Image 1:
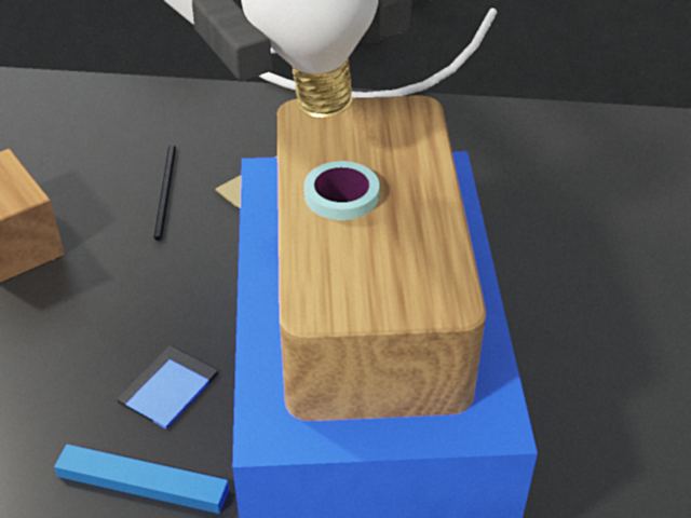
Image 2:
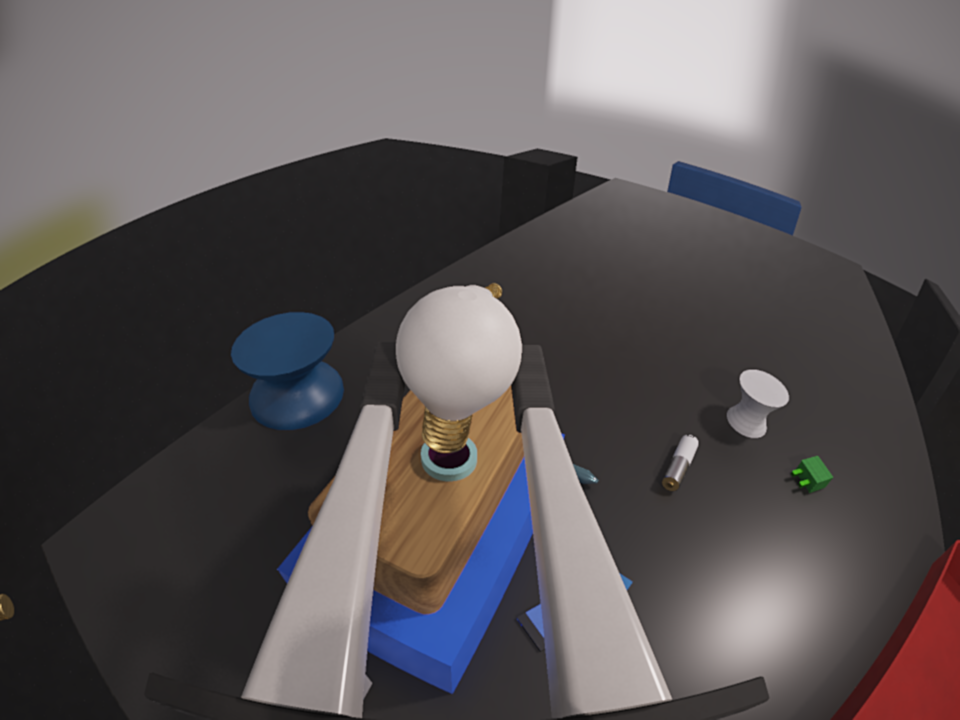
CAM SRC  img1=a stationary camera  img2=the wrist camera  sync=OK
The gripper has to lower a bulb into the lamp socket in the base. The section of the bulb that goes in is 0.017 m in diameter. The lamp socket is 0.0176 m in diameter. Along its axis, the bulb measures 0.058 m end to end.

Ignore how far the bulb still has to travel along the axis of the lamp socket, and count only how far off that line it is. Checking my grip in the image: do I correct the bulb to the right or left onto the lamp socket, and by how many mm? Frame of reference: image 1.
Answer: Right, 5 mm
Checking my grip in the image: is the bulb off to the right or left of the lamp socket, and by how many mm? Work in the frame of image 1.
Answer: Left, 5 mm
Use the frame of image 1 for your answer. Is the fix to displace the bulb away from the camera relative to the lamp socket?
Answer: No
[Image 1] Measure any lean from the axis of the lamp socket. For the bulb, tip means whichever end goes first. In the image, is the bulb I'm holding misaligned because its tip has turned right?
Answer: Yes
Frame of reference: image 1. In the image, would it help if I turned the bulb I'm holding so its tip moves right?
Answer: No
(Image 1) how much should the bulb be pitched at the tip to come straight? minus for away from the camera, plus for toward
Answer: +3°
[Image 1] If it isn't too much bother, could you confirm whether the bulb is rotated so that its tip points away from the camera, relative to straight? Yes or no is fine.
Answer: Yes
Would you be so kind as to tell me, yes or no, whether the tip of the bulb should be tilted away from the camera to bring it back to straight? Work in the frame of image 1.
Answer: No
